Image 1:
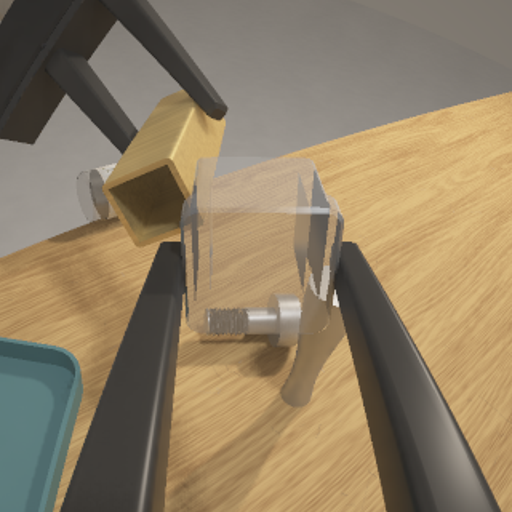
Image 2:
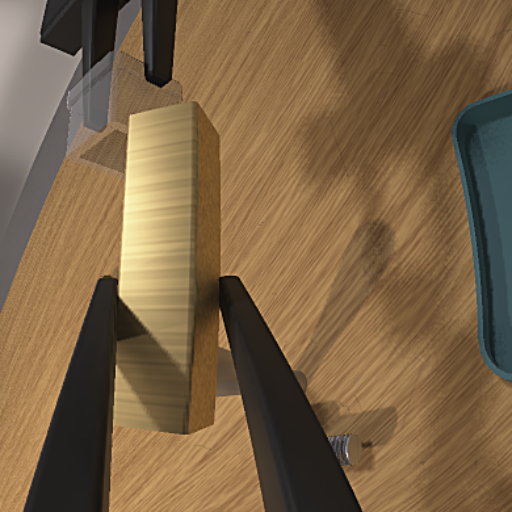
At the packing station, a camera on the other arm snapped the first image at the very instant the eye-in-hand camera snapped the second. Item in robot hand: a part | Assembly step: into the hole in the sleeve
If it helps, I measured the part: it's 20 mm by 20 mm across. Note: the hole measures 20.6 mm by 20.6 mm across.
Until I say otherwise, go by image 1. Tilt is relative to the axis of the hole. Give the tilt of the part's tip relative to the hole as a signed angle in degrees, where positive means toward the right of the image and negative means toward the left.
-4°
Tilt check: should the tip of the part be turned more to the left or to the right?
right
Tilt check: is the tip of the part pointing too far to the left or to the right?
left
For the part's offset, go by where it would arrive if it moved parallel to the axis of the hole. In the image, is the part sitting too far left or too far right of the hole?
Left
